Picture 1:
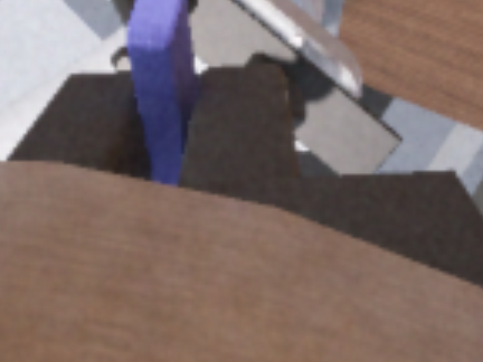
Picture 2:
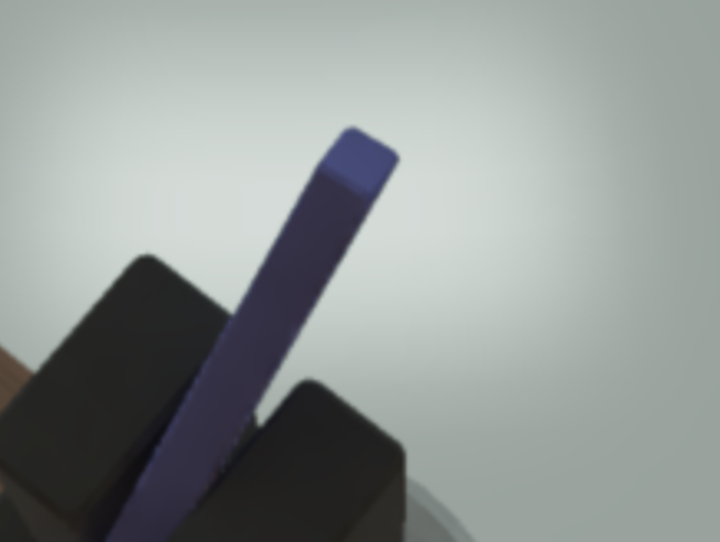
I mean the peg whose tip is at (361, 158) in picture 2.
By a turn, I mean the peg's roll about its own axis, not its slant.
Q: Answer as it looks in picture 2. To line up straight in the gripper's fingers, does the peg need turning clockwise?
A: yes
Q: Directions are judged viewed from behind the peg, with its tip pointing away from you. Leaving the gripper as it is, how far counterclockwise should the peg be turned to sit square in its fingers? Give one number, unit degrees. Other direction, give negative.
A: 11.8
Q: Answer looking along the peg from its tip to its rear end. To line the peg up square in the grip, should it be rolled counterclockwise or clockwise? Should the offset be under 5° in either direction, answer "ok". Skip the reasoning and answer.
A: clockwise
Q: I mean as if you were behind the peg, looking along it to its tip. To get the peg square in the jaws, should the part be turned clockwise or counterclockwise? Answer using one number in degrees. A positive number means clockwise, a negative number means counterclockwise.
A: -11.8
